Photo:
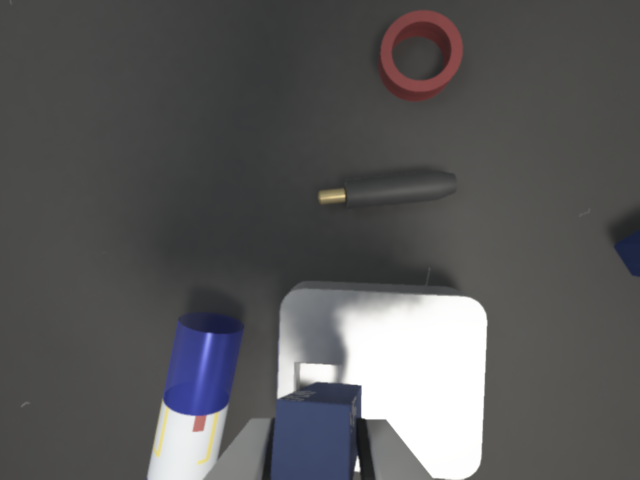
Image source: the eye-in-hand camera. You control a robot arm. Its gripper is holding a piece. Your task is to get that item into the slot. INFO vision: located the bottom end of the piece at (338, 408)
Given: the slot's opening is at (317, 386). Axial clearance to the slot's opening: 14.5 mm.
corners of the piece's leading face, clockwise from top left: (317, 381), (362, 384), (361, 436), (314, 432)
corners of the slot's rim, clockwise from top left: (296, 364), (339, 366), (337, 409), (294, 406)
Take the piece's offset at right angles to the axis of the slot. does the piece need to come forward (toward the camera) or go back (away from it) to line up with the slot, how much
back, 1.0 mm
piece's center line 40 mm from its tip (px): (315, 438)
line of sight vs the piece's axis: 10.3 degrees
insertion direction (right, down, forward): [0.07, -0.02, 1.00]
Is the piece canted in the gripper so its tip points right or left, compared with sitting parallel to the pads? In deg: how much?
right, 9.5 degrees
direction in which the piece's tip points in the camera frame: [0.17, 0.32, 0.93]
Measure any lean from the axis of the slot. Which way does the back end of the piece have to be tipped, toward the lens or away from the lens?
Away from the lens
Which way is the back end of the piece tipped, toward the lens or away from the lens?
Toward the lens
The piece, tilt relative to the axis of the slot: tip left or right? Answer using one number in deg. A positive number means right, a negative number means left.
7.6
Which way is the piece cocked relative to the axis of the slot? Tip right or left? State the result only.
right
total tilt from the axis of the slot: 20.5 degrees
